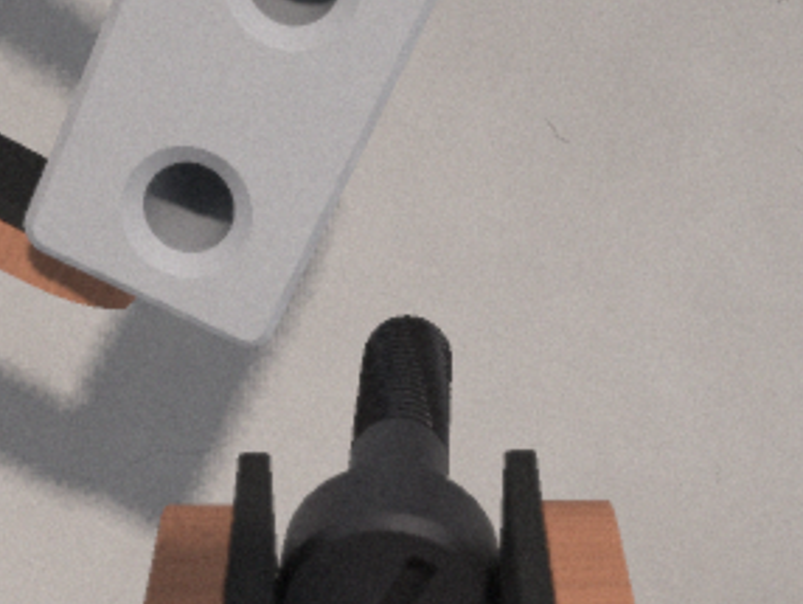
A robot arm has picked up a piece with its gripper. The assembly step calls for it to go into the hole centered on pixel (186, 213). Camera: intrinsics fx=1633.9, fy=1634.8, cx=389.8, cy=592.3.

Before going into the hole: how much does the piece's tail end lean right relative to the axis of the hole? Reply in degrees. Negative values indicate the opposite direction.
-1
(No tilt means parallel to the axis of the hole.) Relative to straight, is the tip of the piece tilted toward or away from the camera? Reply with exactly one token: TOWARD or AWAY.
TOWARD
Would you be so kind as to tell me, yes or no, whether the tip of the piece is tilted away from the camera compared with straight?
No
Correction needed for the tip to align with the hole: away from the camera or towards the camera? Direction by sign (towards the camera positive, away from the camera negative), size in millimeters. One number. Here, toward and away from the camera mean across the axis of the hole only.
6.7
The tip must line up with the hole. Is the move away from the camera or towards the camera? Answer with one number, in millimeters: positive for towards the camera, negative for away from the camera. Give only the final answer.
6.7
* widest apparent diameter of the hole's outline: 95 px
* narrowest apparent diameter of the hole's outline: 89 px
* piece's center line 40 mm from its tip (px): [389, 583]
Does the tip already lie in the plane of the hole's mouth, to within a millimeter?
no
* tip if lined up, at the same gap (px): [178, 231]
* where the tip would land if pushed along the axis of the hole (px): [407, 333]
